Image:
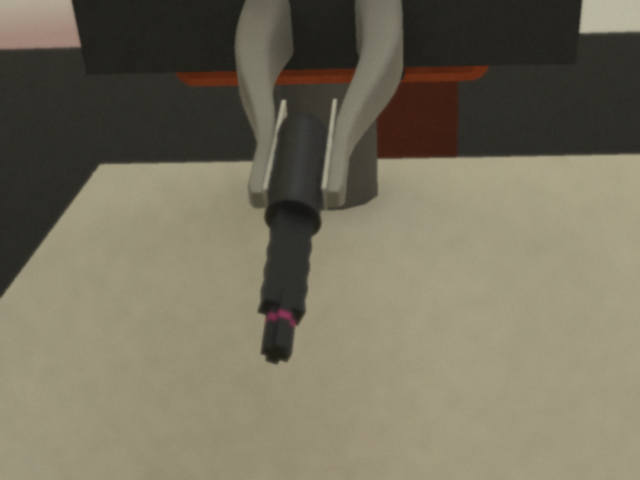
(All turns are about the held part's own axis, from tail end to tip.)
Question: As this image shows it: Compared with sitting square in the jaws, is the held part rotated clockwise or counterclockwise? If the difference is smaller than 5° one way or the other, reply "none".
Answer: Clockwise
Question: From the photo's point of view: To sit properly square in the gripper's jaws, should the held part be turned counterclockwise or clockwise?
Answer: Counterclockwise
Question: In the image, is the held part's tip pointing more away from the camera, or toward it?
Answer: Toward
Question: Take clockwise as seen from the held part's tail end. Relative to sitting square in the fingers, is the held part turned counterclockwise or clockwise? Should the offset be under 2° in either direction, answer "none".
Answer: Counterclockwise
